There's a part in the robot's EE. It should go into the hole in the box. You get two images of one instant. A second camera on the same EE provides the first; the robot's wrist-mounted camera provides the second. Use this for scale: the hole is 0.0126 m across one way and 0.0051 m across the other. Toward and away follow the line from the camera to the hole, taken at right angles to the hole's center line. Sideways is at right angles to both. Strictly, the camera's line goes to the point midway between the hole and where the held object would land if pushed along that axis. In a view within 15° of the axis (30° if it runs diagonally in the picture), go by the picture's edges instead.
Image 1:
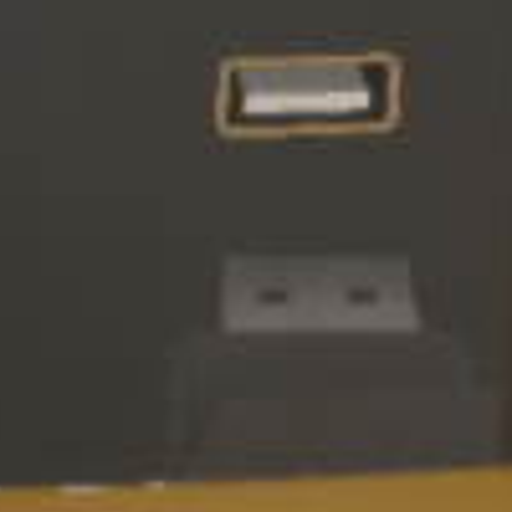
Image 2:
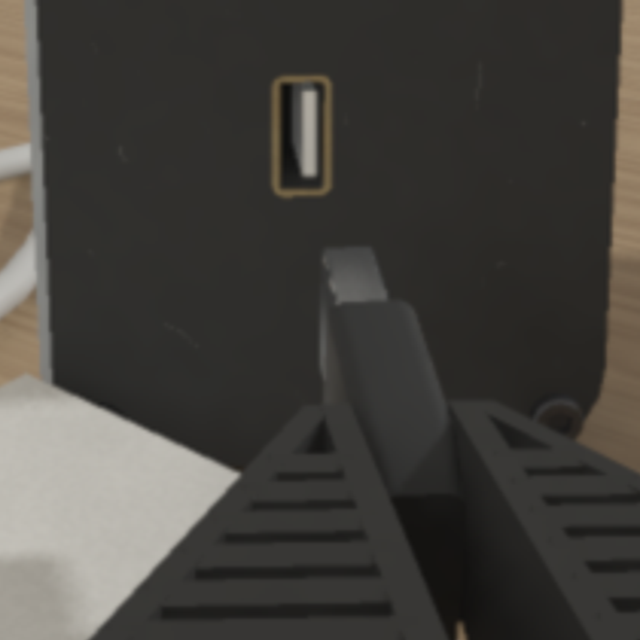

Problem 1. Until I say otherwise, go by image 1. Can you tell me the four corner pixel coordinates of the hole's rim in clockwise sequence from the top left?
[227, 66], [391, 61], [388, 123], [225, 128]
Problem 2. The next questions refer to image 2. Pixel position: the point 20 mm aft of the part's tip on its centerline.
[384, 447]
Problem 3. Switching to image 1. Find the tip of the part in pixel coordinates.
[313, 286]
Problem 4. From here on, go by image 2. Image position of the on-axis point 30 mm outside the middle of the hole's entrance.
[340, 253]
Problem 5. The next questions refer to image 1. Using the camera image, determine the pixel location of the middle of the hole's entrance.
[308, 95]
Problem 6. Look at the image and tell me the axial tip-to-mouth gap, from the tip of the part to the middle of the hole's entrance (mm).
31.6
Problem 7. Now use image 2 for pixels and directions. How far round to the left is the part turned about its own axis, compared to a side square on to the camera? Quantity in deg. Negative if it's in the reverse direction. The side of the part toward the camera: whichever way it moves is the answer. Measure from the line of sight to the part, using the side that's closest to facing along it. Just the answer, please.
-14
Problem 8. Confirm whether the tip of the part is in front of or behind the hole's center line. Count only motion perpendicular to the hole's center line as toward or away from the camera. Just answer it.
behind
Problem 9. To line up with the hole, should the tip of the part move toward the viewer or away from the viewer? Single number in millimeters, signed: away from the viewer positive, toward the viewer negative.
-4.1
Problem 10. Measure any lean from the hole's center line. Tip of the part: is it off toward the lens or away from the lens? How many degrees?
Toward the lens, 7°
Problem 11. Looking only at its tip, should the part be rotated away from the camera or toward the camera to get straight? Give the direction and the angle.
Away from the camera, 7°
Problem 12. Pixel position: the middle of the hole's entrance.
[301, 136]
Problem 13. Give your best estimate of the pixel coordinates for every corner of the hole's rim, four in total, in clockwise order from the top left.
[278, 82], [325, 80], [325, 189], [278, 190]
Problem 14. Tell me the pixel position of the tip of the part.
[344, 304]
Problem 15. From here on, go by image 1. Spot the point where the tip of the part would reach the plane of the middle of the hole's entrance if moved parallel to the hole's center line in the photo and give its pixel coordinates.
[253, 99]
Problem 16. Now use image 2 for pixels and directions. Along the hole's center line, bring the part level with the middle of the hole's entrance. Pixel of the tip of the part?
[303, 172]
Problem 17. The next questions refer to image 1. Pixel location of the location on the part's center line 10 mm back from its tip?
[318, 363]
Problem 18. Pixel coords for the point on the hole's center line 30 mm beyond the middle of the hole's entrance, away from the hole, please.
[374, 269]
